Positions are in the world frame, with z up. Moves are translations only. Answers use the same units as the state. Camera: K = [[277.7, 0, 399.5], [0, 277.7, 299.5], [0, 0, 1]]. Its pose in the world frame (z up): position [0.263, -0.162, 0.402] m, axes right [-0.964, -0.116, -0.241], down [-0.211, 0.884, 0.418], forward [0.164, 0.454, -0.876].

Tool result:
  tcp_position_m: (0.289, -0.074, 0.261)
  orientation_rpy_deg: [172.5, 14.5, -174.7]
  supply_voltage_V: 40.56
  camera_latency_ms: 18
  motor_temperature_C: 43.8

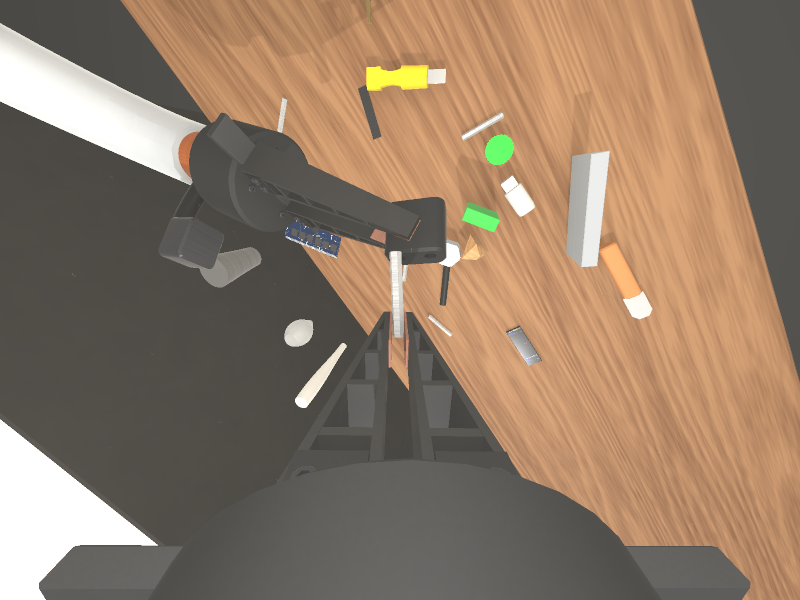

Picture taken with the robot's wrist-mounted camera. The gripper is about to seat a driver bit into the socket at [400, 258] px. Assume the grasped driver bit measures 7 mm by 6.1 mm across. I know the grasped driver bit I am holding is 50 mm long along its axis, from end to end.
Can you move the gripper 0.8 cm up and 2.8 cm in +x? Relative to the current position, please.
(0.028, 0.000, 0.008)
